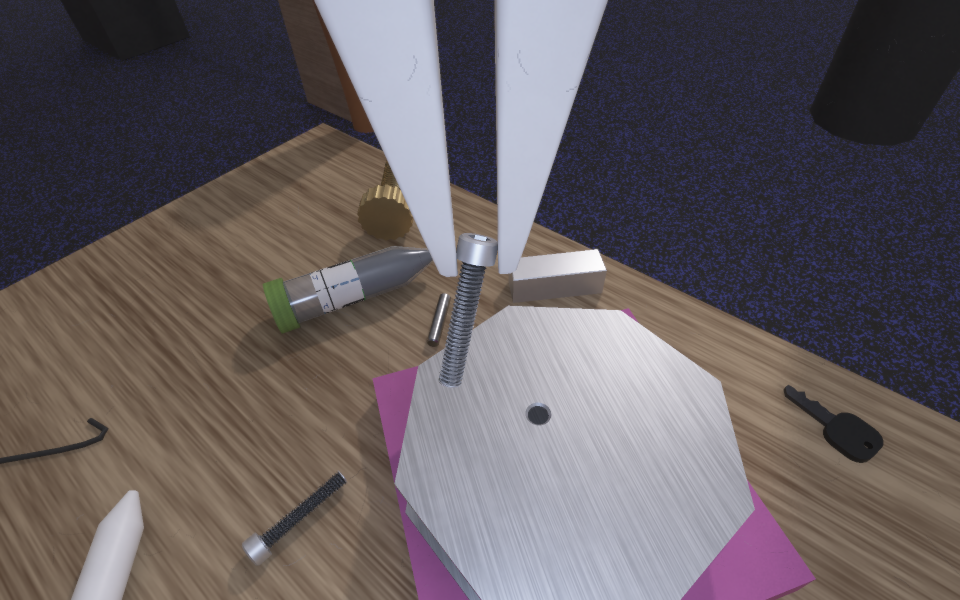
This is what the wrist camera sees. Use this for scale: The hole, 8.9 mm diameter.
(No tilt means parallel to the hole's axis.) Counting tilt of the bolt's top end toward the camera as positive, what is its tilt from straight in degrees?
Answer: -30°

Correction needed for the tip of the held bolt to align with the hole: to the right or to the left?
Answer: Right

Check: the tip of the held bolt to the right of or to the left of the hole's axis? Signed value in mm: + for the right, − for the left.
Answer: -33

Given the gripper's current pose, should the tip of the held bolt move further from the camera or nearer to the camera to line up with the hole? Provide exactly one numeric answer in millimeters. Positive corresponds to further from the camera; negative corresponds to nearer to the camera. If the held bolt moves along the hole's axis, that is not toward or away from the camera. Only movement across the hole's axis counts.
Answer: 17

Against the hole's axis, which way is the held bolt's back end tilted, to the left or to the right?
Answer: Right

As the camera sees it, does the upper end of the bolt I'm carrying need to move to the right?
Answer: No

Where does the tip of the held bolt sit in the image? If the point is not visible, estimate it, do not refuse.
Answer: (449, 382)

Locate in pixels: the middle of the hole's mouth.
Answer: (538, 413)

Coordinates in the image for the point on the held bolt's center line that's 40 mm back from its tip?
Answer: (473, 267)

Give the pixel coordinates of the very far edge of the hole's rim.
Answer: (537, 404)

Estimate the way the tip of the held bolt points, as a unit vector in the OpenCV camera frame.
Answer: [-0.20, 0.93, 0.30]

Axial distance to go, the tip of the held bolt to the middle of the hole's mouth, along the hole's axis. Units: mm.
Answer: 50 mm

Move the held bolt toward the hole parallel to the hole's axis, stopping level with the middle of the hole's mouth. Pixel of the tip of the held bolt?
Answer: (459, 452)
